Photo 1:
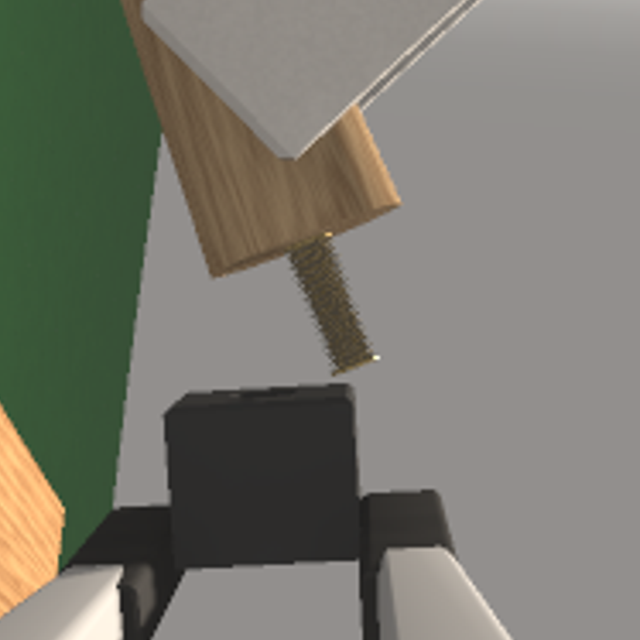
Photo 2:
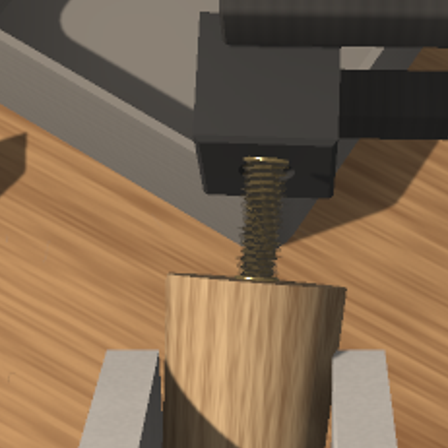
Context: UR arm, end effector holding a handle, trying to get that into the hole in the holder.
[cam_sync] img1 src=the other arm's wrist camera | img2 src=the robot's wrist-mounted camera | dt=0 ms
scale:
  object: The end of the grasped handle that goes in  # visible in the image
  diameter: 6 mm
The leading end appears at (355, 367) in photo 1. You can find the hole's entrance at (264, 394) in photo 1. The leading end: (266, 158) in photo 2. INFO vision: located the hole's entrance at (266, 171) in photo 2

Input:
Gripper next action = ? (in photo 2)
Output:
Swing the handle's tail end 2.1° right and 18.2° closer to the camera, pivoting on its leading end. Move the handle 10.4 mm farther from the camera. Then slide it straight in.
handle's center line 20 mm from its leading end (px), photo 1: (291, 202)
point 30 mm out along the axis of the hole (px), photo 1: (249, 128)
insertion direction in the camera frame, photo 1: [0.05, 0.98, 0.19]
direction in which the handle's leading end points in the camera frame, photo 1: [0.36, 0.92, 0.14]
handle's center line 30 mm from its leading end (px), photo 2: (247, 395)
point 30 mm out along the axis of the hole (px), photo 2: (257, 390)
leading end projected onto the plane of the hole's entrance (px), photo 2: (267, 140)
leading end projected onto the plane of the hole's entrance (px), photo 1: (356, 389)
